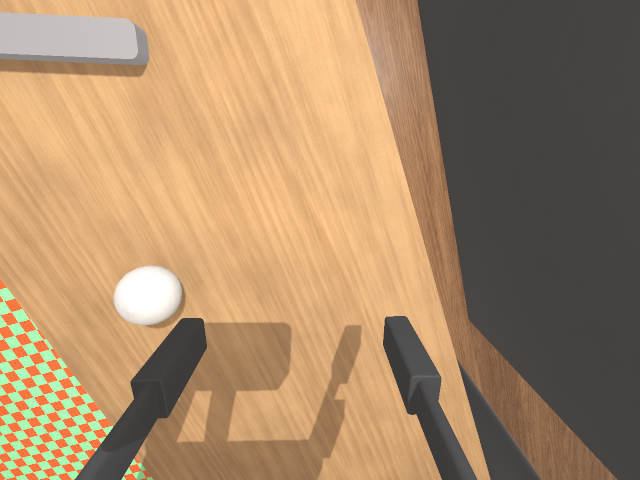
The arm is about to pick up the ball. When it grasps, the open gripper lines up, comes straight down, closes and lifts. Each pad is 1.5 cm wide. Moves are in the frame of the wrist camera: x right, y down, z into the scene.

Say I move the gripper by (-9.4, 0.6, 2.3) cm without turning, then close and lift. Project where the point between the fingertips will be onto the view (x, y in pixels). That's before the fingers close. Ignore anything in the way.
(135, 329)

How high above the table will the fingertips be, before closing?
3.6 cm

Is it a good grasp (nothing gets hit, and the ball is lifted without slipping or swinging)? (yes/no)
no

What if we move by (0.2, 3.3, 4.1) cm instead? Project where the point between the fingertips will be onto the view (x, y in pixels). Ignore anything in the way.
(304, 363)

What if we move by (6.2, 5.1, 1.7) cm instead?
(408, 414)

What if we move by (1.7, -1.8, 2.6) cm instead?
(328, 287)

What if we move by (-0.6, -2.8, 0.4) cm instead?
(285, 274)

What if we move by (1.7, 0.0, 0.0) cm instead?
(329, 332)
